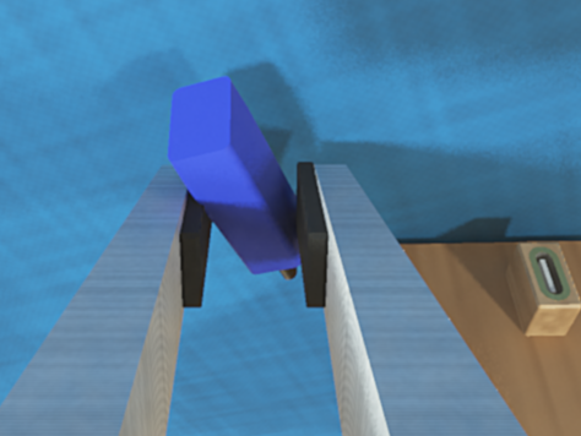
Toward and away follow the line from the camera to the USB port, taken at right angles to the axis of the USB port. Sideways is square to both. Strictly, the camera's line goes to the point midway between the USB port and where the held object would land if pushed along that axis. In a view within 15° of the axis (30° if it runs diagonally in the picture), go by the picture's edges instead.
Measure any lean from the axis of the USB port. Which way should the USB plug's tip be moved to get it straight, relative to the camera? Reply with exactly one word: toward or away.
toward

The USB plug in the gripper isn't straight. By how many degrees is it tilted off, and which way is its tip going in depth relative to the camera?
12°, tip away from the camera

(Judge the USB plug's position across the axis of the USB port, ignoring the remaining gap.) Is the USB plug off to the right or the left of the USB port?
It's off to the left.

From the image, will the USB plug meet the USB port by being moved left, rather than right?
No

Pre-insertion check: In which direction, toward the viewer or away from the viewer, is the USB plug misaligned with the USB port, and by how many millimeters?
Toward the viewer, 17 mm

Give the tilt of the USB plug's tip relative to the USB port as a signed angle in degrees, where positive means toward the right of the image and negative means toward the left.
+15°

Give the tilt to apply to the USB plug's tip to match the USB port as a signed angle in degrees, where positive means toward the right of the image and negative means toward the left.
-15°

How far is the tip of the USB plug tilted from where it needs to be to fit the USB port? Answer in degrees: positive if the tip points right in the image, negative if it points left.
+15°
